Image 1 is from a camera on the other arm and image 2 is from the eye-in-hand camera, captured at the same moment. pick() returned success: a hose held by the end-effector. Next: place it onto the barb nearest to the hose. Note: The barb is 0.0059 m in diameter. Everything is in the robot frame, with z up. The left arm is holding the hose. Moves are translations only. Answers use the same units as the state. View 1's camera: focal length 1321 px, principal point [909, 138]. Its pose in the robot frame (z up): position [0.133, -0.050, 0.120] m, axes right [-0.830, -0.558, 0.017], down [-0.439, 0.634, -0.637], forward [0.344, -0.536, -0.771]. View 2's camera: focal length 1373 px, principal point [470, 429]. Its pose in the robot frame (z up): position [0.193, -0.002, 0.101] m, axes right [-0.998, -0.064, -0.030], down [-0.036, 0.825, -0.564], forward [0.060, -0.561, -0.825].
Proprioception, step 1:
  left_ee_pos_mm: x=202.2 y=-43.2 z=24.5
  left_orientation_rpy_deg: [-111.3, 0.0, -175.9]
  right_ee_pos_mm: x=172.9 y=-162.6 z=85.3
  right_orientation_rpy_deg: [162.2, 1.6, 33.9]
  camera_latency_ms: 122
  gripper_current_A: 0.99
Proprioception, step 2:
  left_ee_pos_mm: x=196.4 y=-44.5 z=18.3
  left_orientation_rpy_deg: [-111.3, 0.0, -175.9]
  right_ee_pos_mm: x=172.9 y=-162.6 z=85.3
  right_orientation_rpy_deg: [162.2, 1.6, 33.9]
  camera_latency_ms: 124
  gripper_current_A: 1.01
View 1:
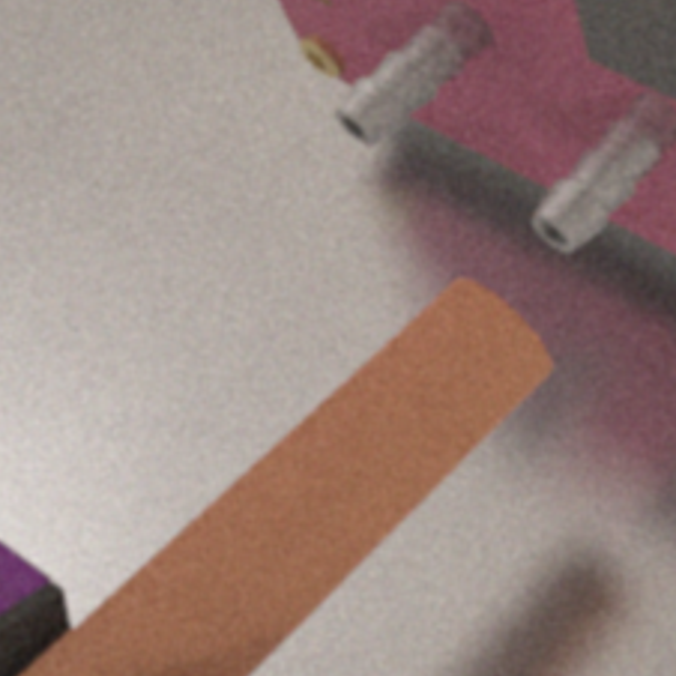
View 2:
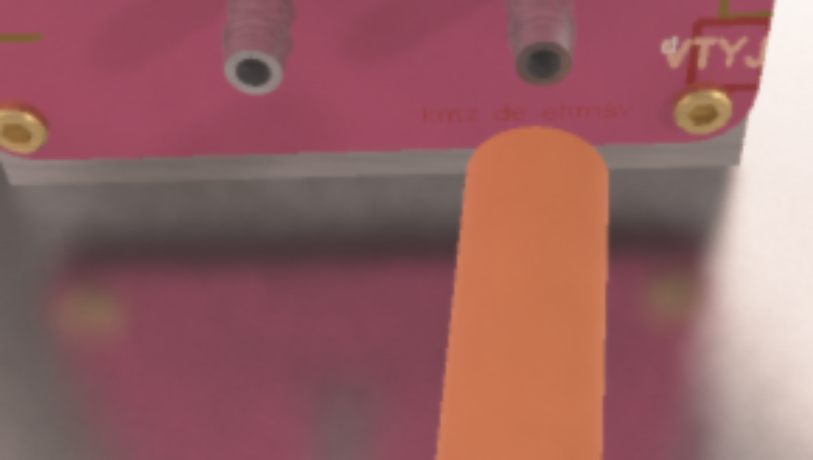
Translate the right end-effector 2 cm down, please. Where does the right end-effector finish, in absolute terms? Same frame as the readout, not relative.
x=172.9 y=-162.6 z=65.3

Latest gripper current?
1.01 A

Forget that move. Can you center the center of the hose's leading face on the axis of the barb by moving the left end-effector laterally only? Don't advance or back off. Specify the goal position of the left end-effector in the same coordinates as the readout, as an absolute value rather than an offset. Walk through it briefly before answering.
Now at x=196.4 y=-44.5 z=18.3
Move by x=-0.7 y=-0.1 z=5.4
x: 196.4 - 0.7 = 195.7
y: -44.5 - 0.1 = -44.6
z: 18.3 + 5.4 = 23.7
=> x=195.7 y=-44.6 z=23.7

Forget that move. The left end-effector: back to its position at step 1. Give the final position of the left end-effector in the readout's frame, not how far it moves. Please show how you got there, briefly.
Now at x=196.4 y=-44.5 z=18.3
Move by x=5.8 y=1.3 z=6.2
x: 196.4 + 5.8 = 202.2
y: -44.5 + 1.3 = -43.2
z: 18.3 + 6.2 = 24.5
=> x=202.2 y=-43.2 z=24.5
